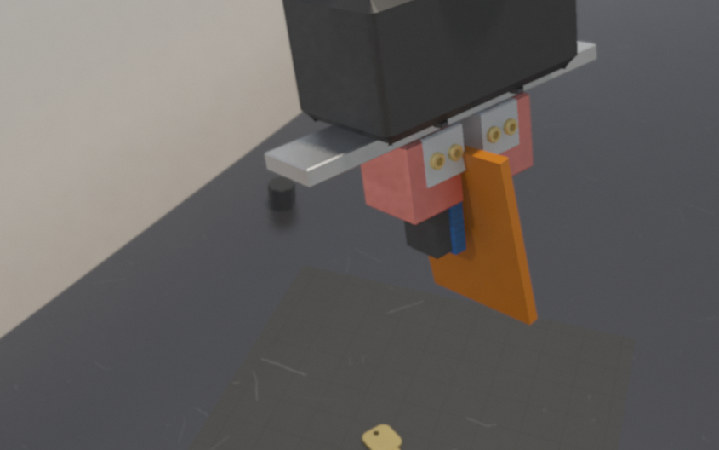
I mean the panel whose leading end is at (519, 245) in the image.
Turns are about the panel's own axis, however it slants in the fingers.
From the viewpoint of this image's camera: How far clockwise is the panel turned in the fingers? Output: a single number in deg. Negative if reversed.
-8
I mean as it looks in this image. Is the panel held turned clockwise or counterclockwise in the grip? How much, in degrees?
Counterclockwise, 8°
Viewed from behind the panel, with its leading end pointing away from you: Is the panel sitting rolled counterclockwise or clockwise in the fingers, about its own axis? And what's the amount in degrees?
Clockwise, 8°
